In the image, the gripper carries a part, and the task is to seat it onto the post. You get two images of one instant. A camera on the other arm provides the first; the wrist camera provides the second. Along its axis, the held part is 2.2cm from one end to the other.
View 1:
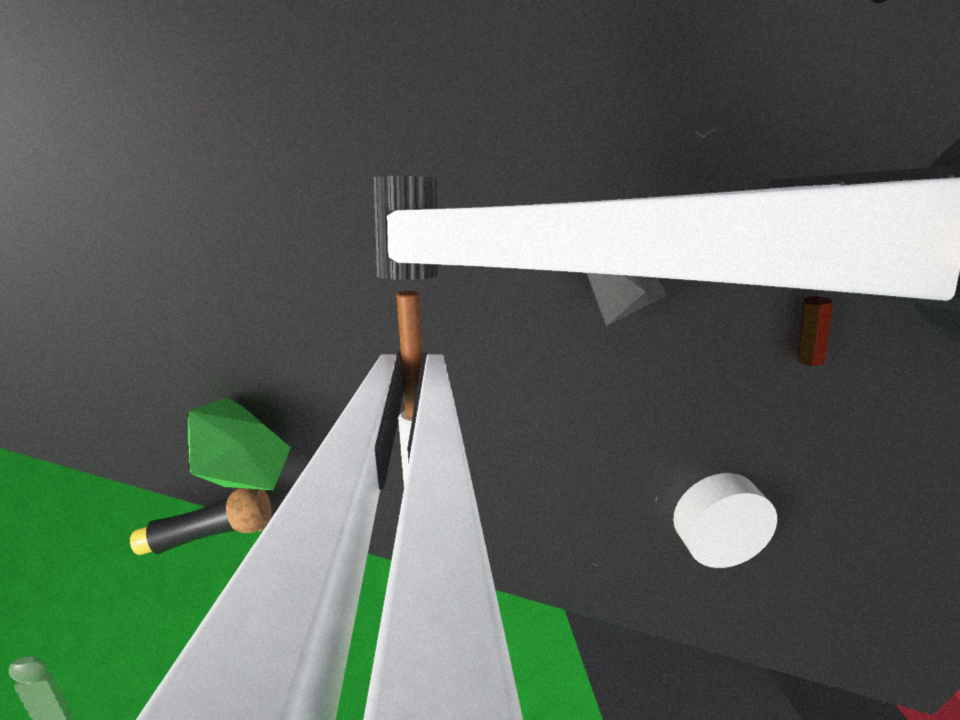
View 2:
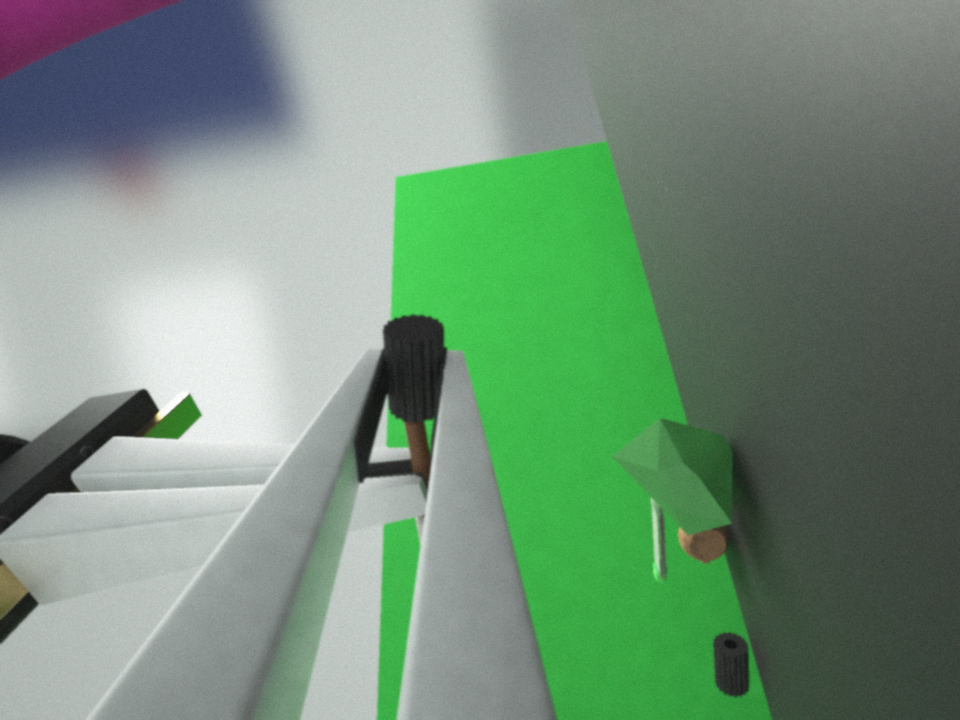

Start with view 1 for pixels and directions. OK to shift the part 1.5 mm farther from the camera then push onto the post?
No. That move goes the wrong way. Swing the part's tail end 3 degrees left and 7 degrees closer to the camera, pivoting on its leading end. Shift the part 1.5 mm closer to the camera. Then push it straight on.
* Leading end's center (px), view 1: (407, 276)
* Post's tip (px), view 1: (407, 293)
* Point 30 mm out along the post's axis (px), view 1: (398, 159)
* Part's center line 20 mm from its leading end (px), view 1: (405, 188)
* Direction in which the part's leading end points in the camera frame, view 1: [-0.01, 0.97, 0.24]
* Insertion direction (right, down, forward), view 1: [0.02, 0.93, 0.36]
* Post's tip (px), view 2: (413, 418)
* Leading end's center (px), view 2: (417, 406)
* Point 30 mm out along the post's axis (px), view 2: (394, 310)
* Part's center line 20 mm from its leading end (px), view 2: (413, 336)
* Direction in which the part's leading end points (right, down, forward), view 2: [-0.01, 0.86, 0.51]
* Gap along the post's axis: 3.7 mm
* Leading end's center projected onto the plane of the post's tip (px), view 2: (419, 418)
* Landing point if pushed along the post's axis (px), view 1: (408, 291)

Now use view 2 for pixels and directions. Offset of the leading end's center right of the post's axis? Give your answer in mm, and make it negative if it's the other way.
1.4

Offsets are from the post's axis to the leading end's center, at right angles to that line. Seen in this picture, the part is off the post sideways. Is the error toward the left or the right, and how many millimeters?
Toward the right, 1.4 mm

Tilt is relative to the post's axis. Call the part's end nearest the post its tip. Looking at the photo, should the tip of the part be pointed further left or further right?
It should be pointed further right.
